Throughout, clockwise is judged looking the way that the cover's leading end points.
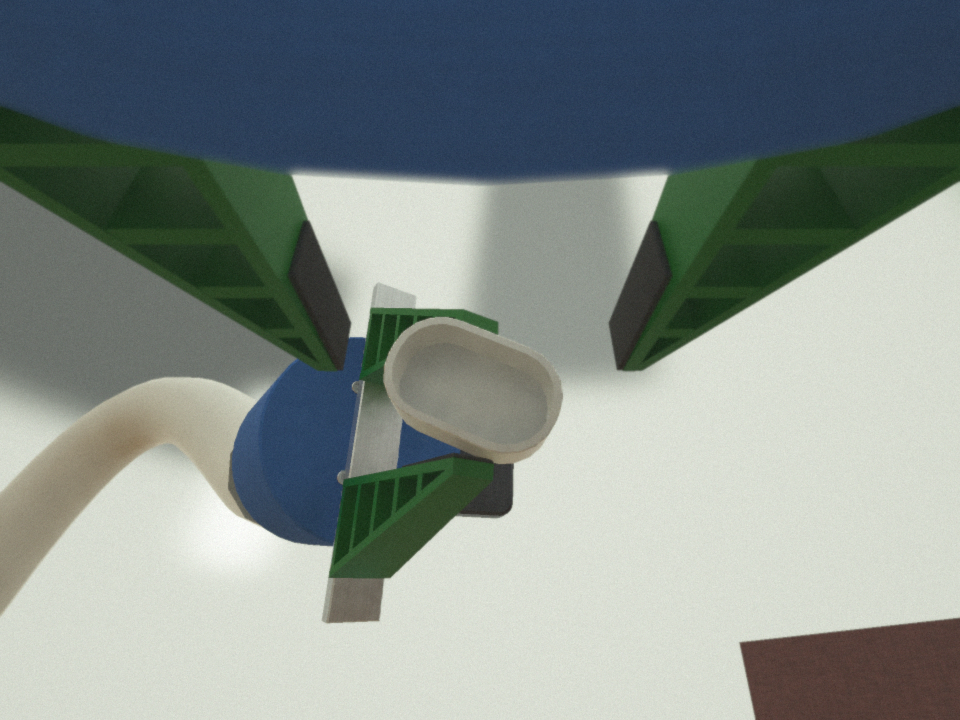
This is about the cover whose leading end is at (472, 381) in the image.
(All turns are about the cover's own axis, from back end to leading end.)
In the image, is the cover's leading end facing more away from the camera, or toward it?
Toward
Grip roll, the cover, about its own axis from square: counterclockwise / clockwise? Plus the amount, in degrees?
Counterclockwise, 21°
